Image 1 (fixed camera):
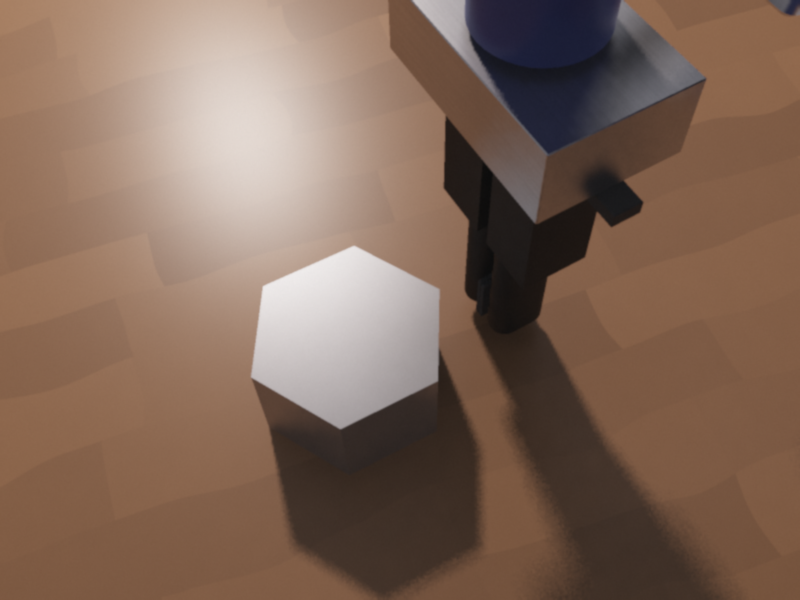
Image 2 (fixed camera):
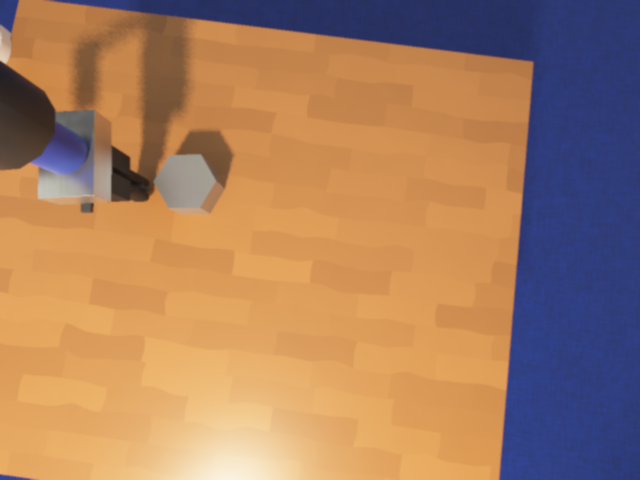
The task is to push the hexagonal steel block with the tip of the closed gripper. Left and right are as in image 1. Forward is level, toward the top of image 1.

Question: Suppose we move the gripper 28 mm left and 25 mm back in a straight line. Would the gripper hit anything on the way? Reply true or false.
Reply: true
